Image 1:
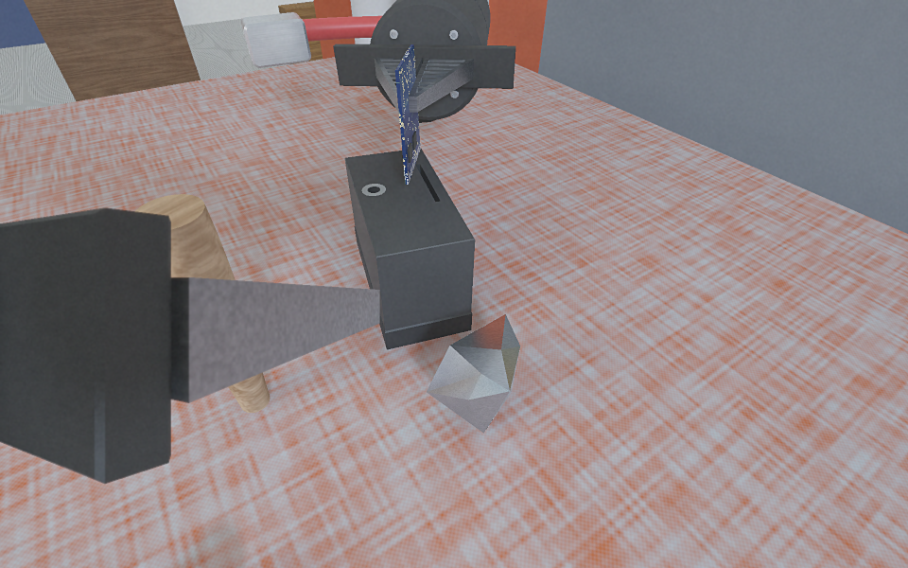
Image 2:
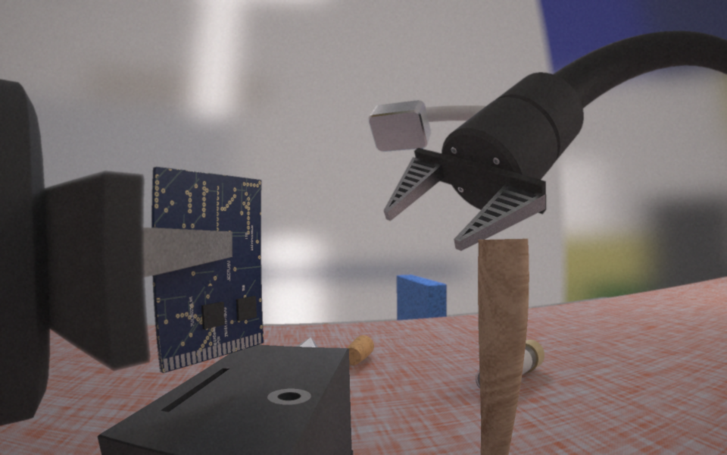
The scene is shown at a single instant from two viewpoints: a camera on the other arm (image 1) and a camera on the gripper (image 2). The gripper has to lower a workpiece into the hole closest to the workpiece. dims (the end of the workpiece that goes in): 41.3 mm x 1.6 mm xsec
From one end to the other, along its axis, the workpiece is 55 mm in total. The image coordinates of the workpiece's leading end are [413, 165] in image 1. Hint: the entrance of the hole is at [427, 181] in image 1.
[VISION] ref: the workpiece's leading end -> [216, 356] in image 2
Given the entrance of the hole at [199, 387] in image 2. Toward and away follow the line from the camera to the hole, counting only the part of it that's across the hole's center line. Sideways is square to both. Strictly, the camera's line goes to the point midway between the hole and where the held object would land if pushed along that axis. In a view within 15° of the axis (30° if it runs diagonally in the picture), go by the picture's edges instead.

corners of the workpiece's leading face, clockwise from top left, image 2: [160, 372], [260, 342], [263, 343], [163, 373]

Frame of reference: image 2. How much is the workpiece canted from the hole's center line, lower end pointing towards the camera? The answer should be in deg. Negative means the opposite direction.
-2

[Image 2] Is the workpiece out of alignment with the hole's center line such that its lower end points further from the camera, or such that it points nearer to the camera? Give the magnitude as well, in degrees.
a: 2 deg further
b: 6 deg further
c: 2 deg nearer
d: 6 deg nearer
a
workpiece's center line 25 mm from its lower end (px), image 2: [212, 275]
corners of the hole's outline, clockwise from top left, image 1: [415, 164], [419, 163], [440, 201], [435, 201]
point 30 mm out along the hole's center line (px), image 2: [191, 294]
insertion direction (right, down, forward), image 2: [0.02, 1.00, -0.03]
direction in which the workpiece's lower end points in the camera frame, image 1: [0.01, 0.76, 0.65]
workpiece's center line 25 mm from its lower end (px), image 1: [409, 120]
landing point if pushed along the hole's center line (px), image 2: [219, 389]
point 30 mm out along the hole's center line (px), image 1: [425, 130]

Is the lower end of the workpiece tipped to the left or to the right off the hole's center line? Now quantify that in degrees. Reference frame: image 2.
0 deg

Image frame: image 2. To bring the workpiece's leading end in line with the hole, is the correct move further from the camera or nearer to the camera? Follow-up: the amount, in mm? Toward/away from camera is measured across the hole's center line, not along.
4 mm further

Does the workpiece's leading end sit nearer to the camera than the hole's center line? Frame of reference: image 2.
yes

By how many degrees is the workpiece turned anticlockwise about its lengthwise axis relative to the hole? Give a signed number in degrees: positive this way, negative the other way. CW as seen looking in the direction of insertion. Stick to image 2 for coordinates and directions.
-23

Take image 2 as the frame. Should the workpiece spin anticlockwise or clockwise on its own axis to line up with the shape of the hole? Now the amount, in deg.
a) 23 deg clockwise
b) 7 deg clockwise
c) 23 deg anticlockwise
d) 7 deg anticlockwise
c
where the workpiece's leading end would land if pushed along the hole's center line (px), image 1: [414, 183]

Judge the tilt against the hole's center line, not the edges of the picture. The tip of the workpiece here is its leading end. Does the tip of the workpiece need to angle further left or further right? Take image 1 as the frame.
Further left
